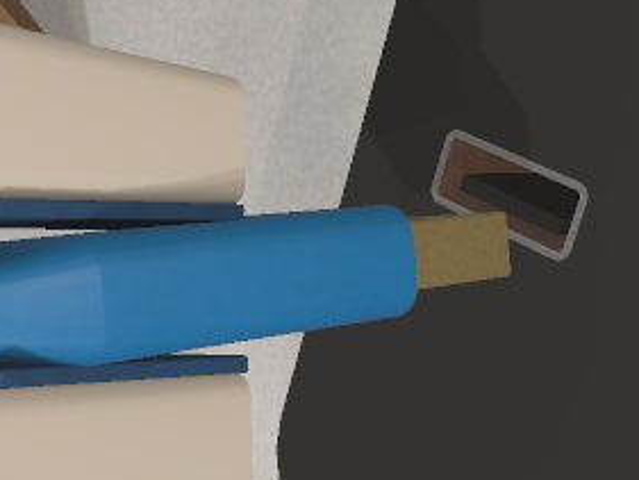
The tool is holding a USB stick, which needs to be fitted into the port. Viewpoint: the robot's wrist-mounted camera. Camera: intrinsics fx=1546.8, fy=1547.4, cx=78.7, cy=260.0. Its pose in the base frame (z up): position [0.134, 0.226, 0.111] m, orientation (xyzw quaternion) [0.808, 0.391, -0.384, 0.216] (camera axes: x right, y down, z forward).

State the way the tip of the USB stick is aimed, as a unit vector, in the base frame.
[0.01, 0.10, -1.00]
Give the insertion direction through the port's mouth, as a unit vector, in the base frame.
[0.00, 0.00, -1.00]
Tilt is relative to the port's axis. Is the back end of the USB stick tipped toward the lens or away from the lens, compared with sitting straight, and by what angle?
Away from the lens, 5°
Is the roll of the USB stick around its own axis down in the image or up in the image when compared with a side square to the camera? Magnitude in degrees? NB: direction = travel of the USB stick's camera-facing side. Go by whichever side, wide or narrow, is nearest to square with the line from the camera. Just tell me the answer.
4° down
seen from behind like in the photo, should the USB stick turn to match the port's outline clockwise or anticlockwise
clockwise
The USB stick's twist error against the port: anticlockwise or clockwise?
The twist error is anticlockwise.
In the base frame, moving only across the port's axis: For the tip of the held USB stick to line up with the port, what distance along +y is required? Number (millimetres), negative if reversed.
1.7
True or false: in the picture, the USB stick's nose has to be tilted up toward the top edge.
False
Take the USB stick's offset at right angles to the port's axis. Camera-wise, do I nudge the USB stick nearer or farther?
farther
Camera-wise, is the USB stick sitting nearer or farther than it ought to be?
nearer
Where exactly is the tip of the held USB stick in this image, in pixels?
[446, 246]
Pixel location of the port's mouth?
[506, 193]
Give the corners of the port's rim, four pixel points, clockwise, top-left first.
[453, 136], [582, 192], [561, 254], [436, 194]
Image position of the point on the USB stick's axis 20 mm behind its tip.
[230, 274]
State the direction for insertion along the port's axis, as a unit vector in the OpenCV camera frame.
[0.79, -0.05, 0.61]
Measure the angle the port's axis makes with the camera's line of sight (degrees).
37
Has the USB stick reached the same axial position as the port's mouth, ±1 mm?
no
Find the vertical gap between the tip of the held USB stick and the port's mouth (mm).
8.1
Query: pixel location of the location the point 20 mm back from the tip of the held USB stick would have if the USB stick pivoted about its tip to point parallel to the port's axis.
[246, 259]
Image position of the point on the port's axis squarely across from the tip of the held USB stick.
[437, 195]
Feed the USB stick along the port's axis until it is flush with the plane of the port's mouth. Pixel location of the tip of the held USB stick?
[514, 241]
